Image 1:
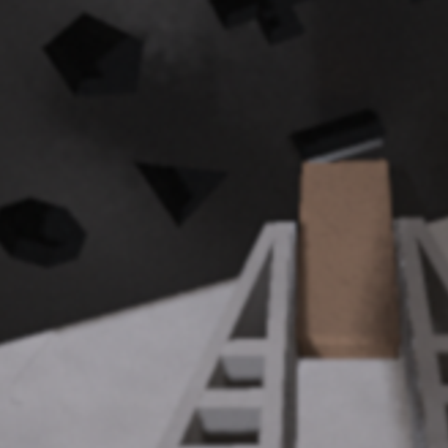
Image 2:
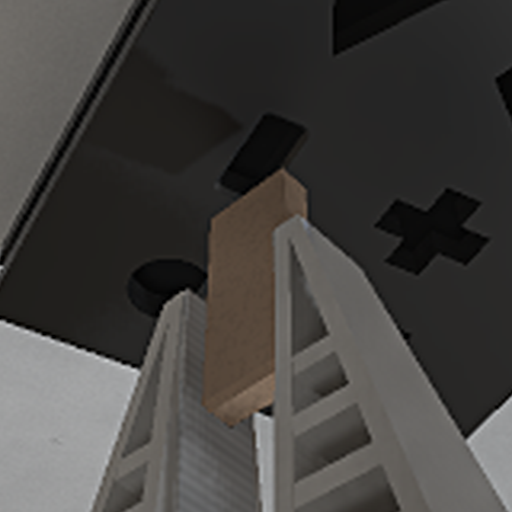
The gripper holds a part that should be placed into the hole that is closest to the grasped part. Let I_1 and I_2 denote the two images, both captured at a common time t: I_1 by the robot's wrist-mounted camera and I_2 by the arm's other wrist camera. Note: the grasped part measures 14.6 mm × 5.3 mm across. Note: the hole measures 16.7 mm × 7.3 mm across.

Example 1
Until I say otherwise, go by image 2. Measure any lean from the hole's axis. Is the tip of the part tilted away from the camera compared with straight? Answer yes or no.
yes
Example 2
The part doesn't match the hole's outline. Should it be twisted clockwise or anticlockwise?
anticlockwise
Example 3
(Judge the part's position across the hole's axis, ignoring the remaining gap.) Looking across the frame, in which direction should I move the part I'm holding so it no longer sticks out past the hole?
To the right.
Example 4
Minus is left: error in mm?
-1 mm
